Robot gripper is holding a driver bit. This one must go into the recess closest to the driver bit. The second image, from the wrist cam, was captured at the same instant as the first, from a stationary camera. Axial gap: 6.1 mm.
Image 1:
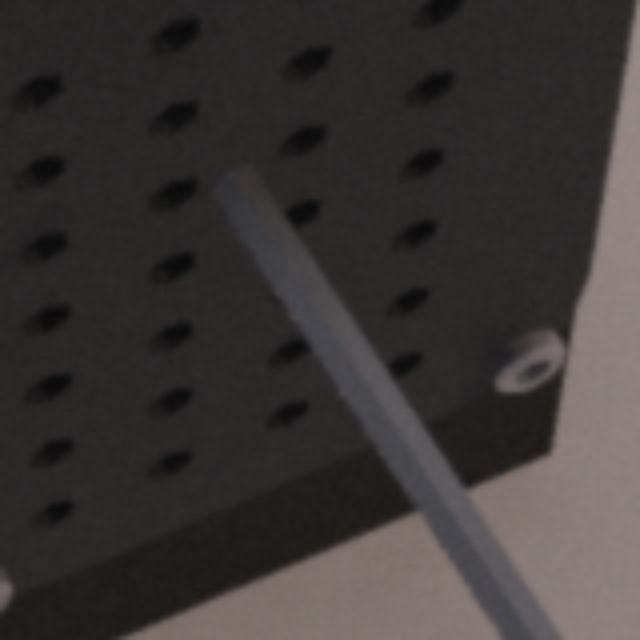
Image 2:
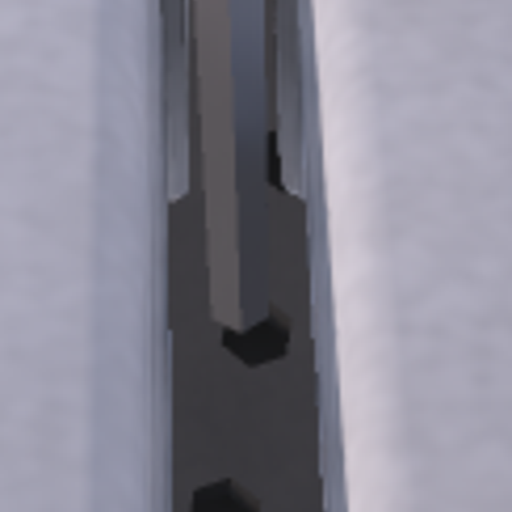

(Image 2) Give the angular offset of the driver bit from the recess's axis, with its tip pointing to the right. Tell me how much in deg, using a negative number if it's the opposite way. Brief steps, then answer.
Tip at (240, 302)
30 mm back along its center line: (231, 55)
If it were straight, that would be at (274, 64)
The difference has a component of 44.6 px to the left
At about 22.16 px/mm, that's 44.6 / 22.16 = 2.0 mm
Its back end leans asin(2.0 / 30) = 4° that way, so its tip points to the right
Answer: 4

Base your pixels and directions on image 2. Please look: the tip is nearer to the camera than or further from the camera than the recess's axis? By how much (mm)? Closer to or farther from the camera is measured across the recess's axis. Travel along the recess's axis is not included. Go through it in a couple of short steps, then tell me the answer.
Image 2: tip at (240, 302), recess at (256, 331)
Image 1: tip at (230, 179), recess at (173, 118)
Let g be the gap along the axis, d the offset away from image 2's camera, and s the offset to the right in image 2
s ≈ -1.1 mm
In image 2 it looks 1.3 mm out along the axis: 0.35 g + 0.94 d + 0.01 s = 1.3
In image 1 it looks 5.2 mm out along the axis: 0.89 g + 0.44 d - 0.1 s = 5.2
Solving: g = 6.2 mm, d = -0.9 mm
Answer: nearer, 0.9 mm

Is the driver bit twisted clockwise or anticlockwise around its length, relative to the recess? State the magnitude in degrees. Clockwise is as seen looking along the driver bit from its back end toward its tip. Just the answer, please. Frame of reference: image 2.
anticlockwise, 12°
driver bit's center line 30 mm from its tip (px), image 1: (473, 549)
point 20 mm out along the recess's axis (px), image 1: (310, 365)
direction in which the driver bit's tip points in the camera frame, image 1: [-0.47, -0.76, 0.44]
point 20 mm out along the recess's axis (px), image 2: (279, 188)
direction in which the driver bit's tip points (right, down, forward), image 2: [0.01, 0.54, 0.84]
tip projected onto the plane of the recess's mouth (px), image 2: (234, 343)
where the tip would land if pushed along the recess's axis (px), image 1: (189, 105)

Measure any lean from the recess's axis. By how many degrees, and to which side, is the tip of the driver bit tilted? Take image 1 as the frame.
4° to the left

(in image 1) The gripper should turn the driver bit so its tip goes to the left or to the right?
So the tip goes to the right.
